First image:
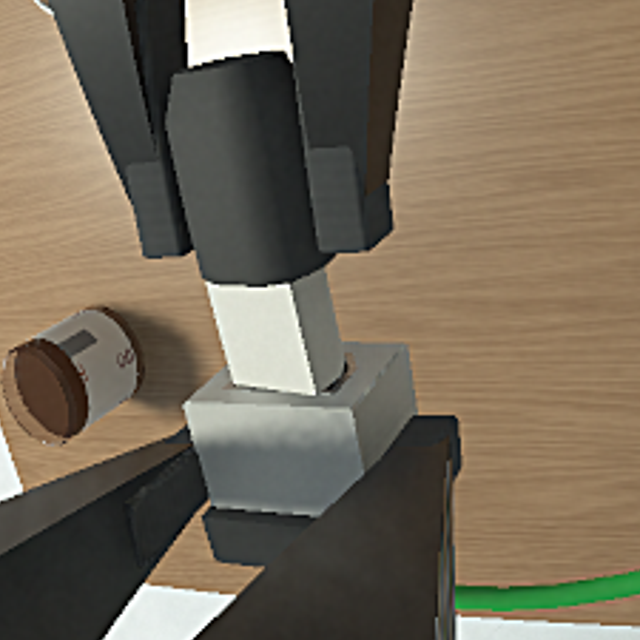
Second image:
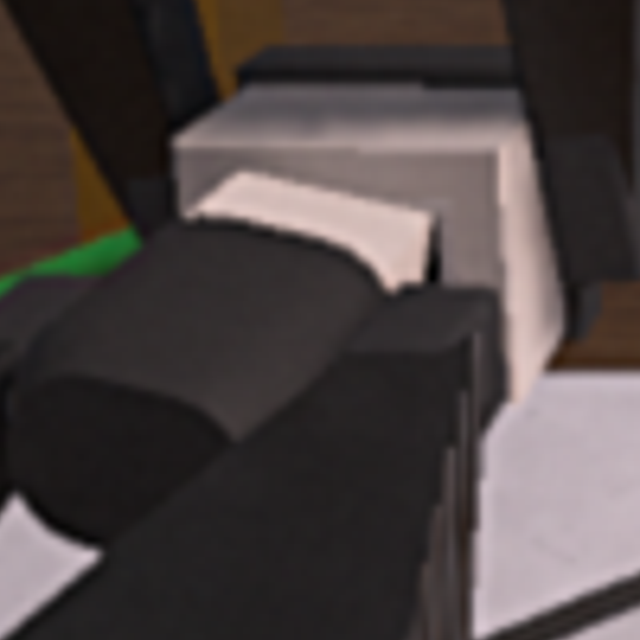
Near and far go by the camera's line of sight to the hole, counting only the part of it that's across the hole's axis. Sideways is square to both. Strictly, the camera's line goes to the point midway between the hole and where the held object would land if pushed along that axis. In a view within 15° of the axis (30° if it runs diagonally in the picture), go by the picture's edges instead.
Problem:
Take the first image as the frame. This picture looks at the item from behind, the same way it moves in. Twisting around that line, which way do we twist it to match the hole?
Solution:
Counterclockwise.

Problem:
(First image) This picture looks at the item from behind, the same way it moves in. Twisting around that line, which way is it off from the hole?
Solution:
Clockwise.

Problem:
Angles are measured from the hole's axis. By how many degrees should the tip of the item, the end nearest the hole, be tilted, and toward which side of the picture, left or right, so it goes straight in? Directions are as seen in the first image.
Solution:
3° to the left

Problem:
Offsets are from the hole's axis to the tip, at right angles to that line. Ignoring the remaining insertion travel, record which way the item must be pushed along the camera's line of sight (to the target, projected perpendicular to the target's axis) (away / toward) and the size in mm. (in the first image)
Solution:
Away, 2 mm
